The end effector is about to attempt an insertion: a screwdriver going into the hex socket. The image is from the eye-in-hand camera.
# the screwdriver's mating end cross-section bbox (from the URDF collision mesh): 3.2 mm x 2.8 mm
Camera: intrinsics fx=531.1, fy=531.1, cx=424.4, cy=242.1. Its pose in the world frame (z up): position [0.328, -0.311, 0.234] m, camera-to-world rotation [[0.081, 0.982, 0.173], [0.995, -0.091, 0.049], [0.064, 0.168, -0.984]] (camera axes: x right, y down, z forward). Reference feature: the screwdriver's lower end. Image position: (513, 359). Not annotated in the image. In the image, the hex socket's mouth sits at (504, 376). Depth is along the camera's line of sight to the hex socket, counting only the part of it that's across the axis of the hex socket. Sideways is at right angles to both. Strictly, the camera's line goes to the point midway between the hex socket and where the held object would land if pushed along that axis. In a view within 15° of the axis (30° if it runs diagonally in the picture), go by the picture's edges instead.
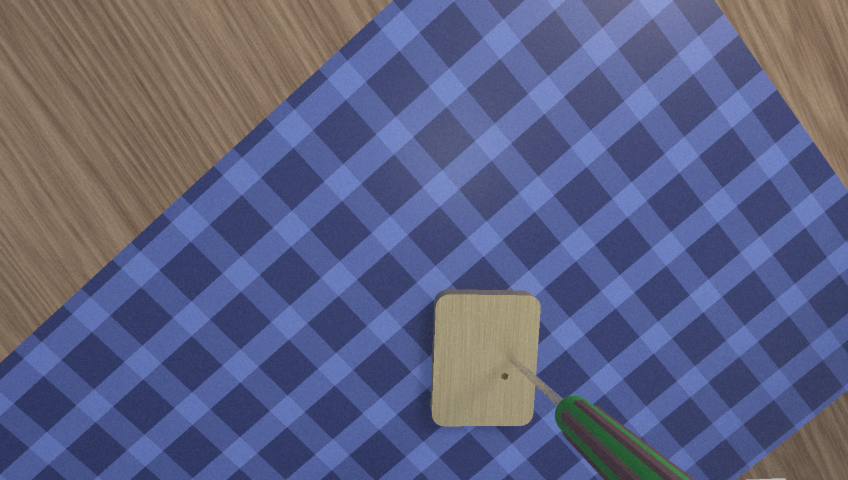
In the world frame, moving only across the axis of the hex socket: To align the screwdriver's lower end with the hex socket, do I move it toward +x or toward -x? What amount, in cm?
0.9 cm +x
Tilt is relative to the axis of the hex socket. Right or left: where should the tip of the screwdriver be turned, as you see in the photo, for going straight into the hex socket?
right
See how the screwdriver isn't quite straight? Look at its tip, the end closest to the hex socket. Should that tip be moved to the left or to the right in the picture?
Right
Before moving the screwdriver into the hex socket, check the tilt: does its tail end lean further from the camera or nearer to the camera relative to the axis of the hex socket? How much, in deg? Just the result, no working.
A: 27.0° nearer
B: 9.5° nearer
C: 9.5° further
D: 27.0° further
B
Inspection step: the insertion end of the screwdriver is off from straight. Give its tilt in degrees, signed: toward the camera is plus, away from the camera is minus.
-9.5°
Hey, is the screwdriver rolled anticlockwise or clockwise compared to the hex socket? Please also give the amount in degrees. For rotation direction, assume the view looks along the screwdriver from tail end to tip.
Can't tell exactly from this view: probably between 6.0° clockwise and 32.0° anticlockwise. I'd look again from closer, or from another side.
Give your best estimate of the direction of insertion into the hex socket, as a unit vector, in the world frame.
[0.00, 0.00, -1.00]
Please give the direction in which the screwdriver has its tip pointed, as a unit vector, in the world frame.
[0.18, -0.01, -0.98]
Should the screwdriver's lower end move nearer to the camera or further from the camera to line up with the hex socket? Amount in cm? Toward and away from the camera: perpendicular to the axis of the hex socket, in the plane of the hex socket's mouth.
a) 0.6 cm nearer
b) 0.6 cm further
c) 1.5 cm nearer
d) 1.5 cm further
b
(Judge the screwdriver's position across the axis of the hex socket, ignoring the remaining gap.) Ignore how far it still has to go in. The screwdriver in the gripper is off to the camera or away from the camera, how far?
To the camera, 6 mm.
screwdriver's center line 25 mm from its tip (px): (526, 371)
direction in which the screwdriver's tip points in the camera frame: [-0.06, 0.02, 1.00]
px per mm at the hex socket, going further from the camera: 1.9
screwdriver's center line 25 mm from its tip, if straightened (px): (526, 382)
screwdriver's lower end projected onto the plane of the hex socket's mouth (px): (512, 358)
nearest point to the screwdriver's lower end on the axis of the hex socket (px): (505, 377)
